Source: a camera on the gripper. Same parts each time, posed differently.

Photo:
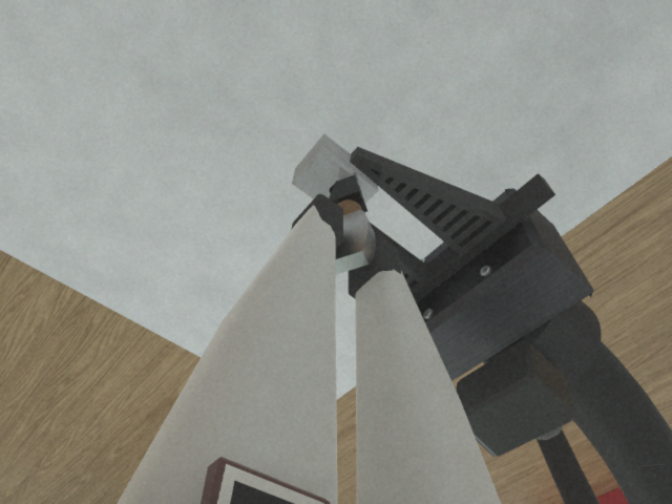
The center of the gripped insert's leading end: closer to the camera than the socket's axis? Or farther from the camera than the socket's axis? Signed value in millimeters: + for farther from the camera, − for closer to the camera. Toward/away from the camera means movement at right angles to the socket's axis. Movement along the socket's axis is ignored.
-4
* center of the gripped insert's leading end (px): x=347, y=177
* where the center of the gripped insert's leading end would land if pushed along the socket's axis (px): x=347, y=177
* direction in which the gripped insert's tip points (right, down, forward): [0.02, -0.60, 0.80]

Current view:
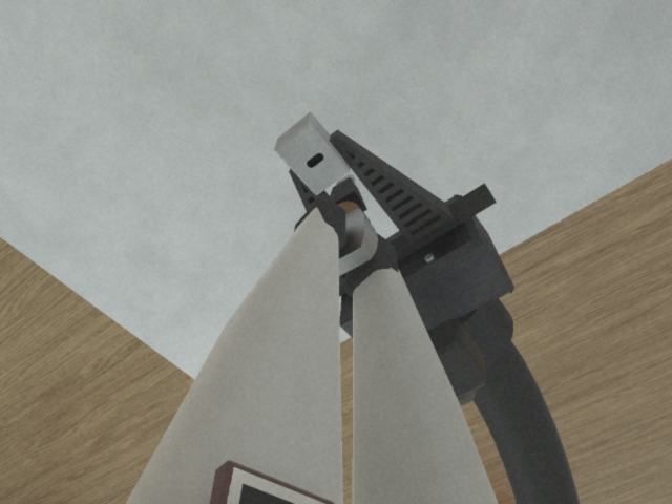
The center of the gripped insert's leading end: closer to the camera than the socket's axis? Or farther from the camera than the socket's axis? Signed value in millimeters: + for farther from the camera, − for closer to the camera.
-2
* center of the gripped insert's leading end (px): x=345, y=181
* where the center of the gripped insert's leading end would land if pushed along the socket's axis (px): x=344, y=157
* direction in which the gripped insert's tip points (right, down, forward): [-0.01, -0.57, 0.82]

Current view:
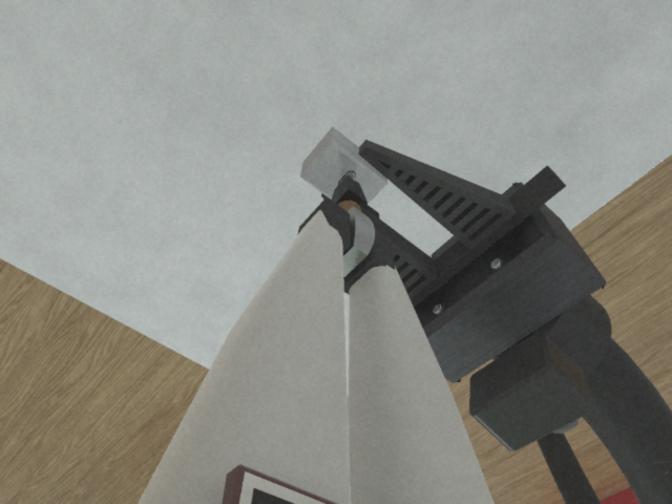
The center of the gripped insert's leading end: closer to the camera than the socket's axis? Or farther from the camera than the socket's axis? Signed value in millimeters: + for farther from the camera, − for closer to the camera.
0
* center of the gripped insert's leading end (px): x=347, y=179
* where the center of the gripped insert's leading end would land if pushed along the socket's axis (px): x=347, y=179
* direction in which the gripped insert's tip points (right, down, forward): [0.01, -0.58, 0.81]

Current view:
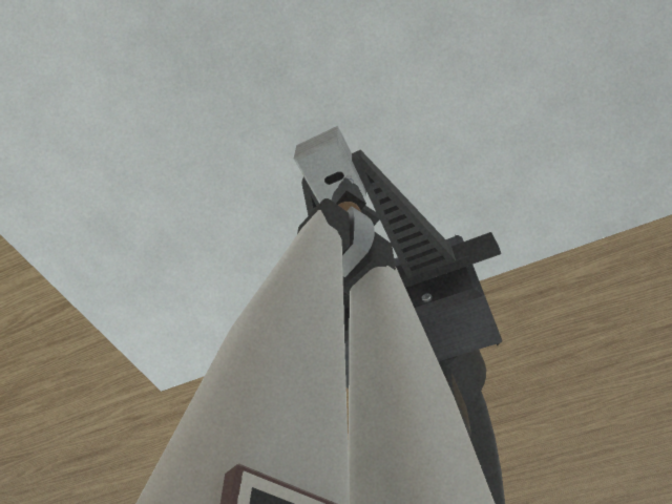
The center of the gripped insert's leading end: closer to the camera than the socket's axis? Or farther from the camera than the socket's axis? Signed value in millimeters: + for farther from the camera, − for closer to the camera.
-3
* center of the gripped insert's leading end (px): x=345, y=183
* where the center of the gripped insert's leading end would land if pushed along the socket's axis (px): x=345, y=172
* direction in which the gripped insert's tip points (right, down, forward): [0.00, -0.55, 0.83]

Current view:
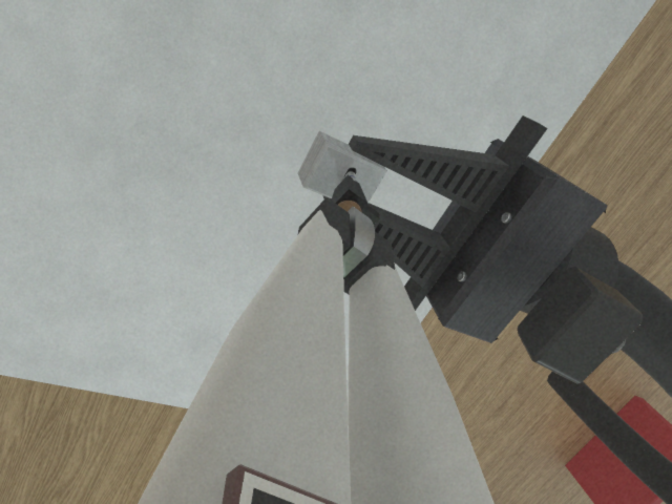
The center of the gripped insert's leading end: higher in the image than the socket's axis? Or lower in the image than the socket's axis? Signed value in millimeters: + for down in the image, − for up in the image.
0
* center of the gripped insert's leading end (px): x=347, y=179
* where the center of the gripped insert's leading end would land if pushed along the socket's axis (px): x=345, y=177
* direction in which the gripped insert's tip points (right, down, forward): [0.01, -0.58, 0.81]

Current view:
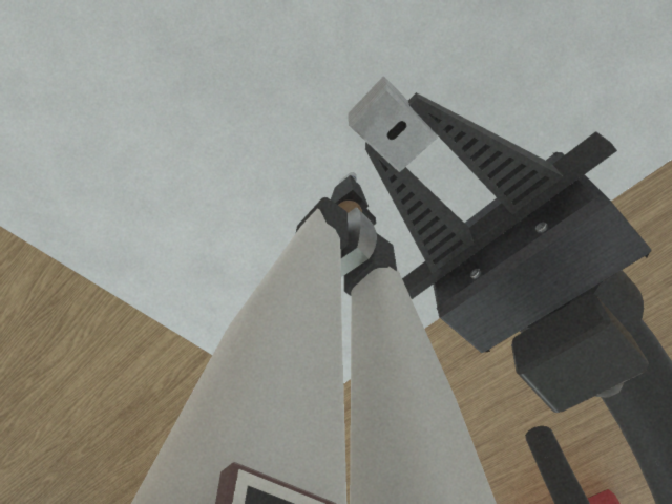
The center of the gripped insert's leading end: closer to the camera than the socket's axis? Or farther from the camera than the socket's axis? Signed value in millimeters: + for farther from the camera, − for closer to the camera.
15
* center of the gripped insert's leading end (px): x=347, y=179
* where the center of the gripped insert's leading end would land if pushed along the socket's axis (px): x=347, y=172
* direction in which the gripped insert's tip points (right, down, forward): [0.01, -0.59, 0.81]

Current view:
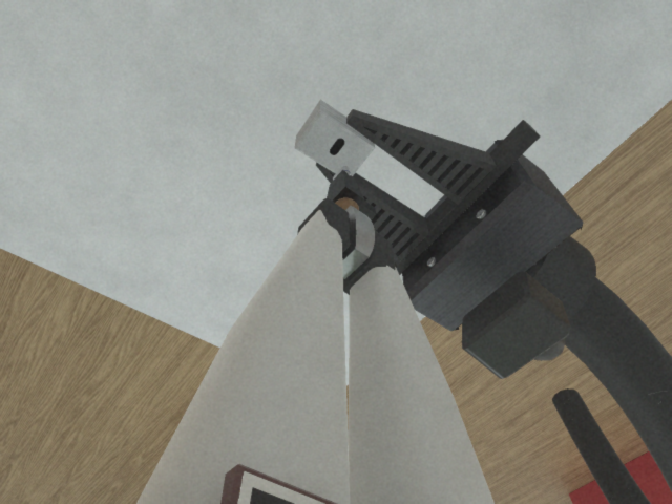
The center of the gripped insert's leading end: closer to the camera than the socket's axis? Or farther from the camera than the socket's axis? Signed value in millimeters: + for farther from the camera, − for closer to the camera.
1
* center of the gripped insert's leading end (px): x=341, y=173
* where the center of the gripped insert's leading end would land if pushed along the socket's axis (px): x=340, y=148
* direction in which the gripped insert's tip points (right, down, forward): [-0.04, -0.63, 0.77]

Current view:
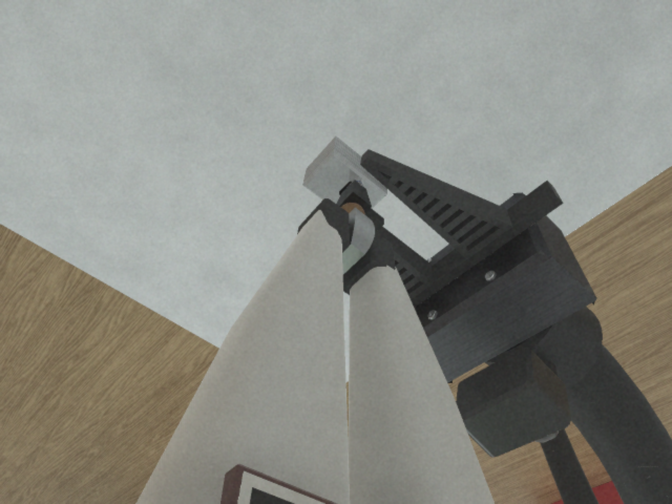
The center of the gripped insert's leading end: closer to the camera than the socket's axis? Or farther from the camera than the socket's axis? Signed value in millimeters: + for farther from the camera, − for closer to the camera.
-3
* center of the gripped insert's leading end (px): x=354, y=185
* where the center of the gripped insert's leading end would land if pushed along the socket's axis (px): x=354, y=182
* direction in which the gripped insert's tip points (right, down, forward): [0.08, -0.54, 0.84]
